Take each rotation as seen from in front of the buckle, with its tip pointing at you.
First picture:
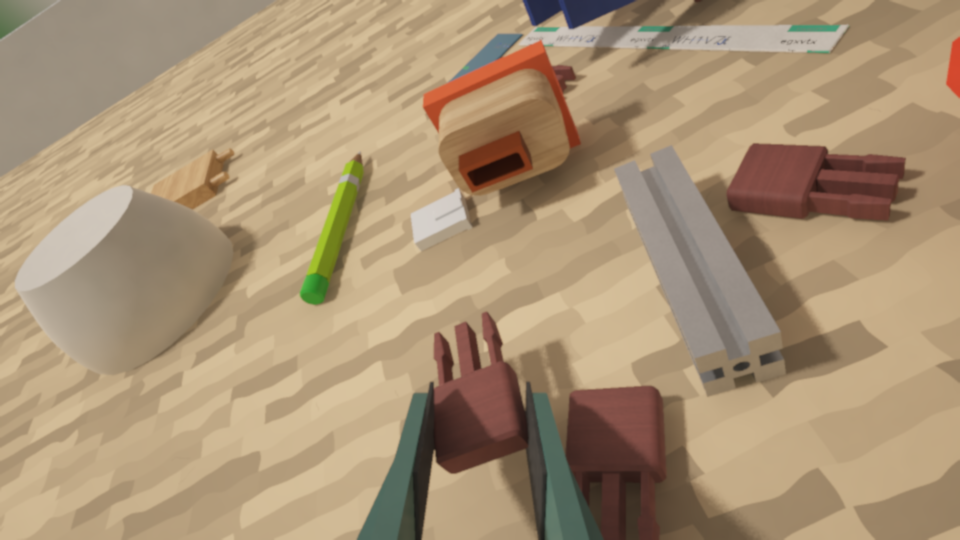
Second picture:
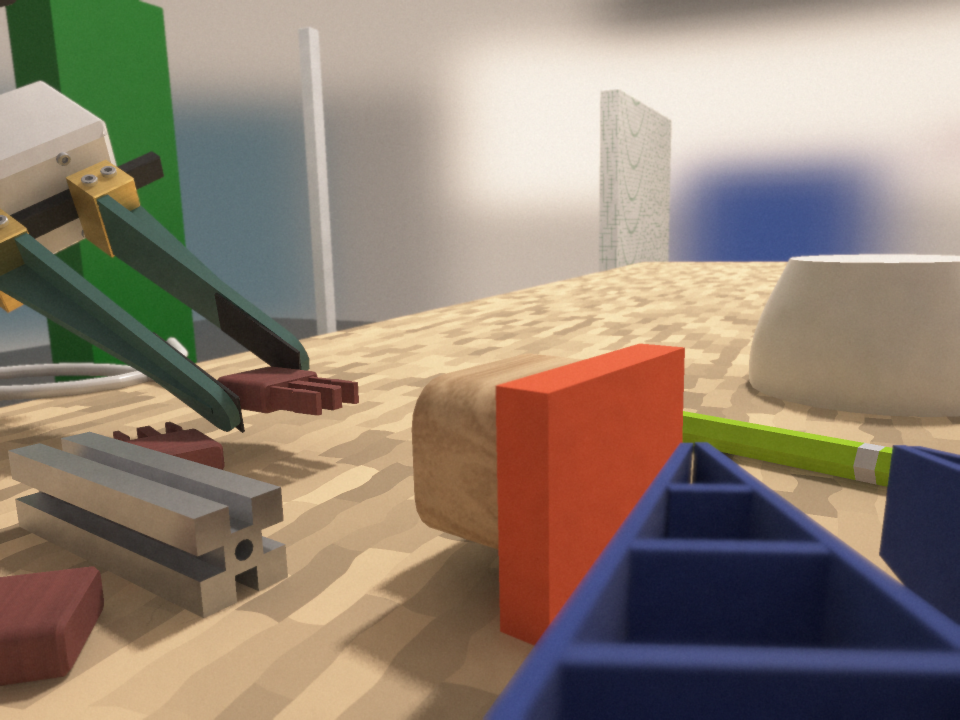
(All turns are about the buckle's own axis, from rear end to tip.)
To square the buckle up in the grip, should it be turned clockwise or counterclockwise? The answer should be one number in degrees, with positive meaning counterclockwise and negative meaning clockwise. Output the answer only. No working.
26
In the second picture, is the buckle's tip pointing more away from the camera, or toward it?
Toward
